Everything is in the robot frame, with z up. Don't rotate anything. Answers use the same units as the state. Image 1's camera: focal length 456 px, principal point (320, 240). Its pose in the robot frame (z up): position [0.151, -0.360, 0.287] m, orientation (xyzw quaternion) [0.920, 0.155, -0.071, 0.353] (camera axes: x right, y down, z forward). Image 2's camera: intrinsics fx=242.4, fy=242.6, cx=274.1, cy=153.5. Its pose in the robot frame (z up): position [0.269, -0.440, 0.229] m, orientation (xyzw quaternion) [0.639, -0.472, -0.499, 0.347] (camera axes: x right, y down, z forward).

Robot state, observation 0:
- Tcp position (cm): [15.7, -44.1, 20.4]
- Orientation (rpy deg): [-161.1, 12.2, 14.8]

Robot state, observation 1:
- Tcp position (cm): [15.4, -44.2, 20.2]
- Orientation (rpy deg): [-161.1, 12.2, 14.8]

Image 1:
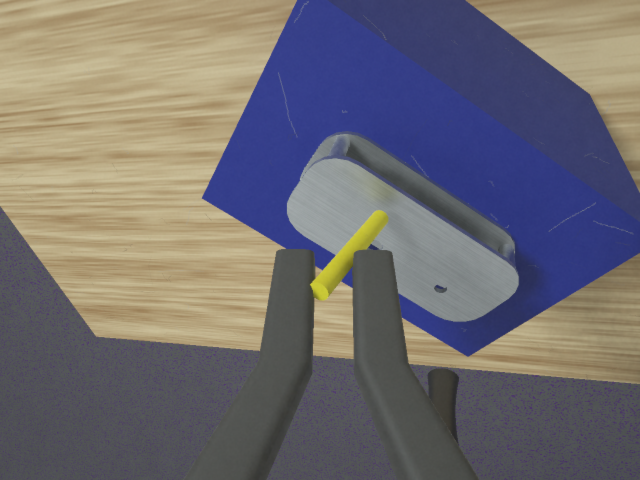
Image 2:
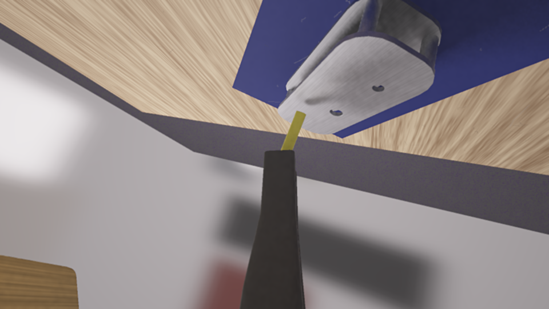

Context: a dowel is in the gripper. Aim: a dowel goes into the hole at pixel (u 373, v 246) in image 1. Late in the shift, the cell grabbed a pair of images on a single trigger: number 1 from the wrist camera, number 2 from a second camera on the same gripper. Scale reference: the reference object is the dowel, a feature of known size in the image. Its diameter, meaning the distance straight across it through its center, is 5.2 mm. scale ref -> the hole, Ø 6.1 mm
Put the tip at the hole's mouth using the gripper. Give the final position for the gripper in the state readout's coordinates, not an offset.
[15.6, -45.8, 19.8]
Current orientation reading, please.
[-161.1, 12.2, 14.8]
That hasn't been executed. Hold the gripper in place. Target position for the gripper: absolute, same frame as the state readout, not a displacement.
[15.4, -44.2, 20.2]
